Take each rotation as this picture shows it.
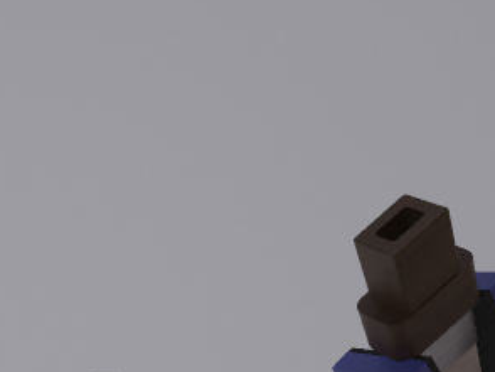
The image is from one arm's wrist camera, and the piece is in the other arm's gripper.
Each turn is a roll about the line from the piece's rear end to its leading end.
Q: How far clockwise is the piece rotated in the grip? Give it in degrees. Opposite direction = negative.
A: 8
